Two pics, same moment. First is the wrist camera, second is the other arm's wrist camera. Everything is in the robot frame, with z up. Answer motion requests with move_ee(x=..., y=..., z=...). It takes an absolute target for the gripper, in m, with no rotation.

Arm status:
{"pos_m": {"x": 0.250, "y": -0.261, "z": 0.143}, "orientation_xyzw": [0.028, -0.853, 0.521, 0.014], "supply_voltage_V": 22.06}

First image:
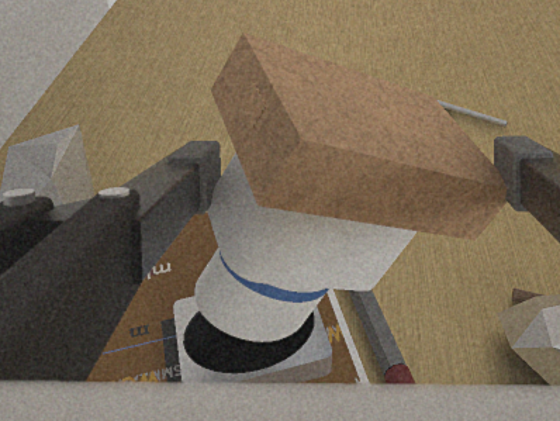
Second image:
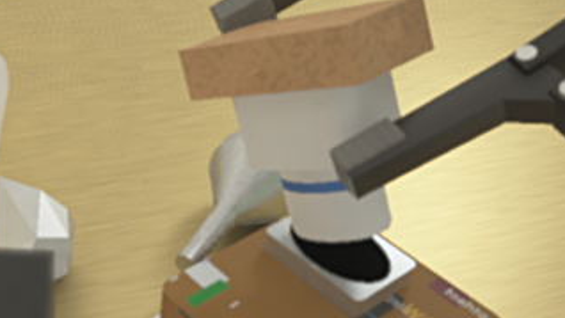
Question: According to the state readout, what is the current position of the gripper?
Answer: {"x": 0.250, "y": -0.261, "z": 0.143}
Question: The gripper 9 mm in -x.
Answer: move_ee(x=0.241, y=-0.261, z=0.143)
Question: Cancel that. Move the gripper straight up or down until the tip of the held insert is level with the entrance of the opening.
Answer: move_ee(x=0.250, y=-0.261, z=0.135)
